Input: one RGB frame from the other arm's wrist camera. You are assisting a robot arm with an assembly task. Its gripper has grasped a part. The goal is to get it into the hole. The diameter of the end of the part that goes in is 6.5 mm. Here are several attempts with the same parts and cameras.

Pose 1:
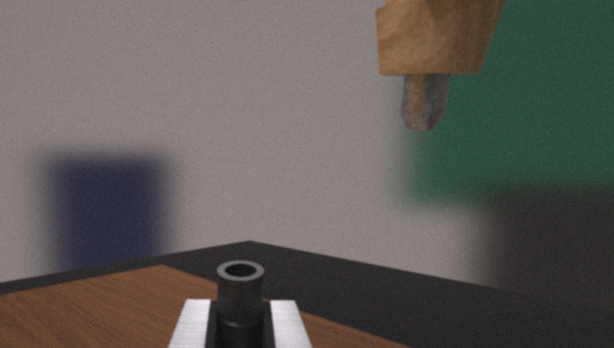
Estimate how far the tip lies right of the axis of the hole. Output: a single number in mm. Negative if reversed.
30.3

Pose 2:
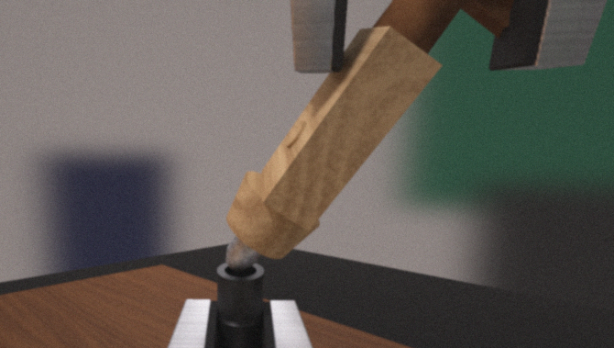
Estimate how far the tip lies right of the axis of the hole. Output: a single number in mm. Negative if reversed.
-1.4

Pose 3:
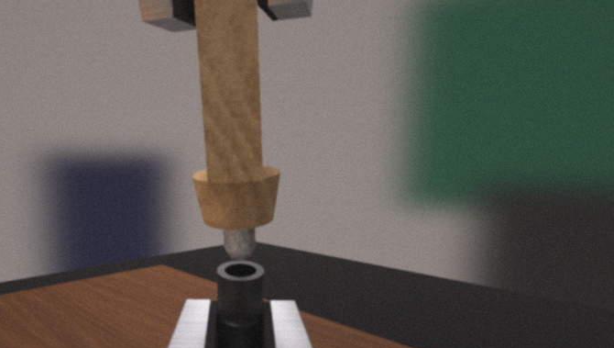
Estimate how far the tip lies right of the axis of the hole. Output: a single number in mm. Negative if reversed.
0.0

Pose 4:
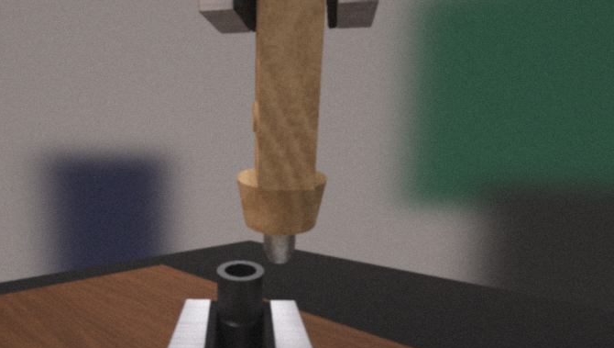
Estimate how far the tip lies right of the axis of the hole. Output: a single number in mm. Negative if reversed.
7.9

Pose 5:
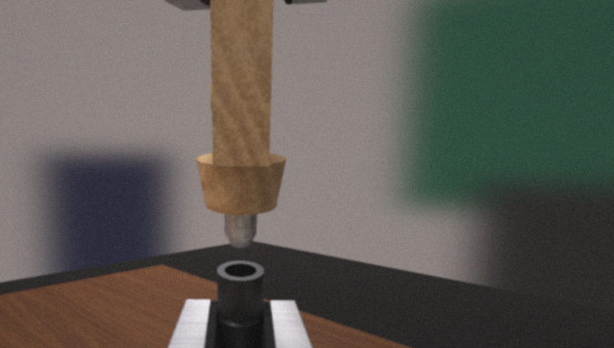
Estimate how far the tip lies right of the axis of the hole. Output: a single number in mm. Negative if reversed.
0.0

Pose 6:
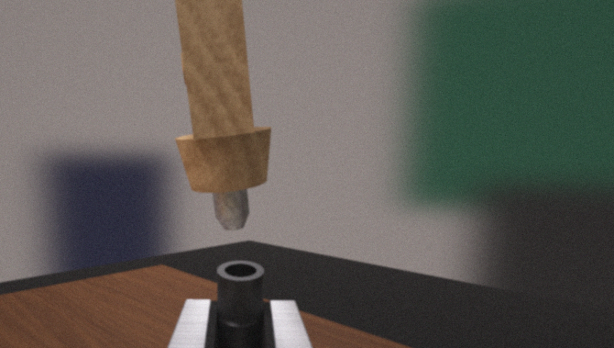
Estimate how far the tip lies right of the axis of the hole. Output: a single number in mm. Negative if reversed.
-1.3

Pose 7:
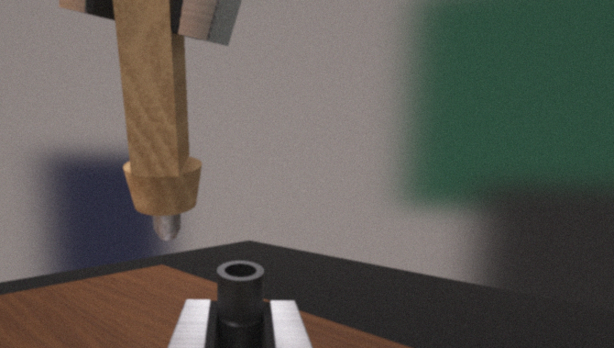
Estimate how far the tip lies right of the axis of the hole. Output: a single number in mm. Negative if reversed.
-15.9

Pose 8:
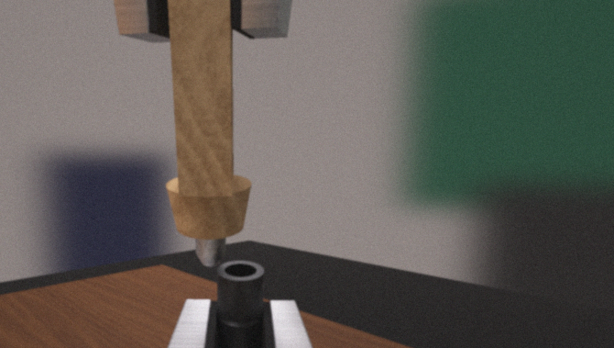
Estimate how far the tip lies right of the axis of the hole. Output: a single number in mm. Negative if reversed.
-6.2
